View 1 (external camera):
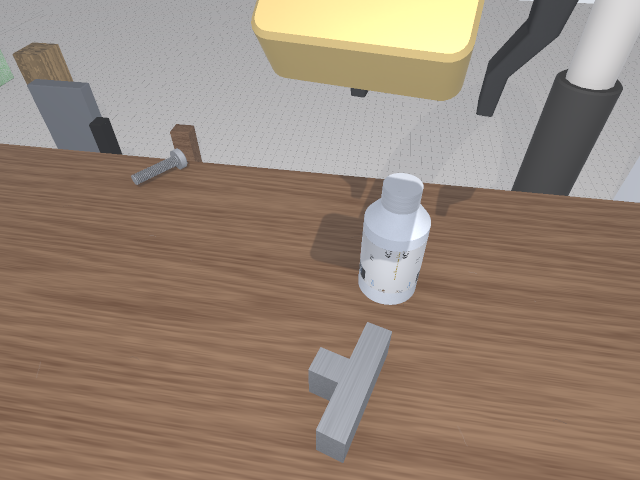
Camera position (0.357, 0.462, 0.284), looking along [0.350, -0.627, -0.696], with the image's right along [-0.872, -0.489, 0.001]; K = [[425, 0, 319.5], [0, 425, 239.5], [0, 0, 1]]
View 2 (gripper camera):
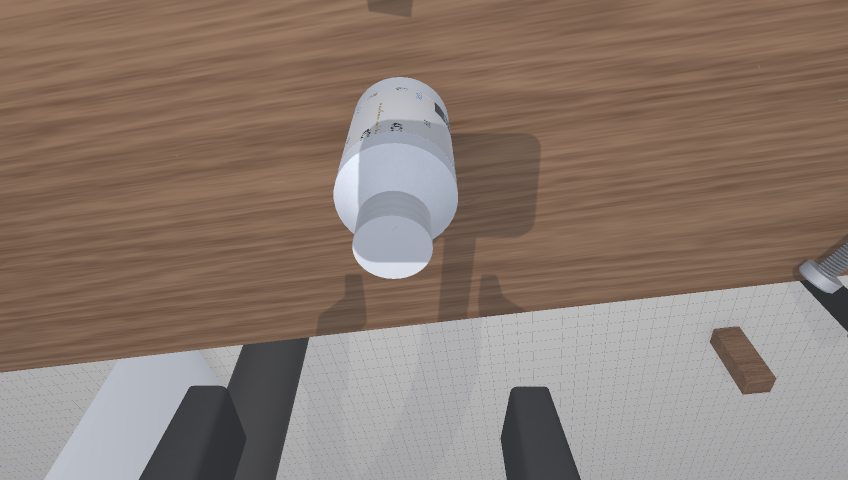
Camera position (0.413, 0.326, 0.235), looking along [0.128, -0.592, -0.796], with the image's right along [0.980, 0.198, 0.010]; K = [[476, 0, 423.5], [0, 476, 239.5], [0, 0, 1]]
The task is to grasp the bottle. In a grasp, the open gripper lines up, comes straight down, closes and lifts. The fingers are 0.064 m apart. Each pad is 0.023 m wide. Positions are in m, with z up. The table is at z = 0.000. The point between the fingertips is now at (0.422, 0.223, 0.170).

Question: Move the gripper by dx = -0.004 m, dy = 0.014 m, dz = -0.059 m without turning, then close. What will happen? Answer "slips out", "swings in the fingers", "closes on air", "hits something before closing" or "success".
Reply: closes on air

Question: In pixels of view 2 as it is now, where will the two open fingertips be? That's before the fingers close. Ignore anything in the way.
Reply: (278, 222) and (479, 224)

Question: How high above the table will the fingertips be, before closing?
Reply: 0.111 m
